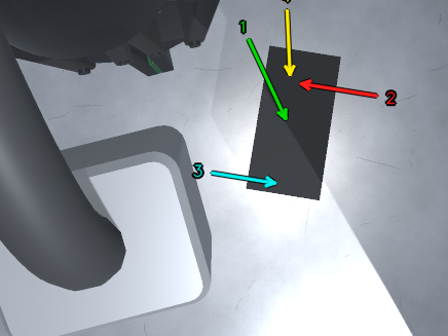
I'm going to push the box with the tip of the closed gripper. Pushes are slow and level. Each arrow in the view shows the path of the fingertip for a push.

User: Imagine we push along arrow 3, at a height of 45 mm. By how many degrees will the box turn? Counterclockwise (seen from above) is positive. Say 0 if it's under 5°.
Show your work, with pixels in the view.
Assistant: The push goes from [212, 173] to [274, 183].
In the view, it goes mostly right.
The center of mass is at [291, 127].
The push's line passes below the center of mass.
Pushing right, below the center of mass, turns it counterclockwise.
Answer: 36
